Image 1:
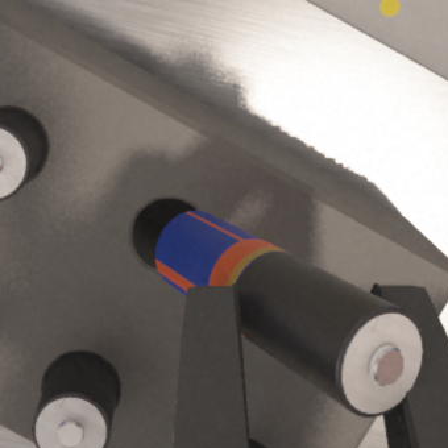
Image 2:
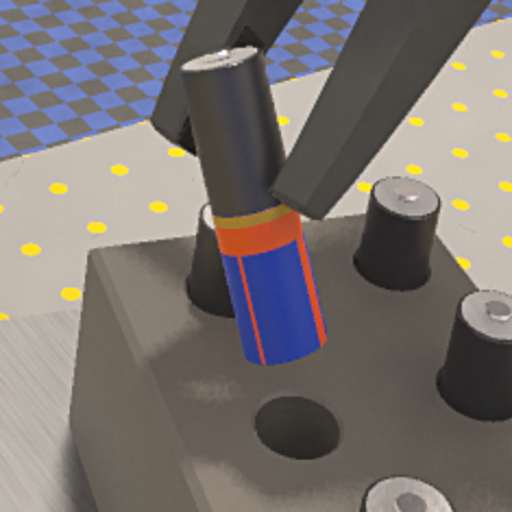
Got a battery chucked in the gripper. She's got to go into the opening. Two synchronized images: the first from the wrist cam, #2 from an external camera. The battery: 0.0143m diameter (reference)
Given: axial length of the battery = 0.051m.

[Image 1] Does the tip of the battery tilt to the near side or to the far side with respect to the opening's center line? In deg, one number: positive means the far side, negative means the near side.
-2

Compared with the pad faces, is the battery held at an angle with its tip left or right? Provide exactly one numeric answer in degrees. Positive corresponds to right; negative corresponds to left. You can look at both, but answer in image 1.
-26

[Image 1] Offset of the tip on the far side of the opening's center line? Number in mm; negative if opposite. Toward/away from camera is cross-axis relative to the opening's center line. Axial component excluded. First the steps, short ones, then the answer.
Image 1: tip at (190, 249), opening at (169, 235)
Image 2: tip at (286, 347), opening at (297, 424)
Let g be the gap along the axis, d the offset away from image 1's camera, and s the offset to the right in image 1
s ≈ 3.8 mm
In image 1 it looks 2.2 mm out along the axis: 0.28 g + 0.96 d - 0.04 s = 2.2
In image 2 it looks 11.3 mm out along the axis: 0.75 g + 0.58 d + 0.32 s = 11.3
Solving: g = 14.9 mm, d = -1.9 mm
Answer: -1.9

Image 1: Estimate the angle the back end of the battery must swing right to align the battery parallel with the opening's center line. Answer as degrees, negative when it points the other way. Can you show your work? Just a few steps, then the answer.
Tip at (190, 249)
50 mm back along its center line: (383, 363)
If it were straight, that would be at (197, 375)
The difference has a component of 192.0 px right
At about 8.25 px/mm, that's 192.0 / 8.25 = 23.3 mm
Its back end leans asin(23.3 / 50) = 28° that way, so its tip points left
Answer: -28

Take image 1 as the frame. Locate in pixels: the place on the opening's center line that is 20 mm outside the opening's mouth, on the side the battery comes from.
(168, 268)

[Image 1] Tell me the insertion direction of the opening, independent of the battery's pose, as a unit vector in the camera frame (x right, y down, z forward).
[0.02, -0.09, 1.00]

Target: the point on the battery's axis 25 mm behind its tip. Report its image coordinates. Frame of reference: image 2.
(253, 203)

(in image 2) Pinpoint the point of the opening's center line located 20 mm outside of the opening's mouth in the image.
(315, 329)

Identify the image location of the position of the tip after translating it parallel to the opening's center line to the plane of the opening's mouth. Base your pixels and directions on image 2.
(273, 417)

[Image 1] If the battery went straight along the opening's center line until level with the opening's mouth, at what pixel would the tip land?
(188, 226)

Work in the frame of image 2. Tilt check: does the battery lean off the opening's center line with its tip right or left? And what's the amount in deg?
23° right

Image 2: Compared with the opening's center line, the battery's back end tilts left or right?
Left
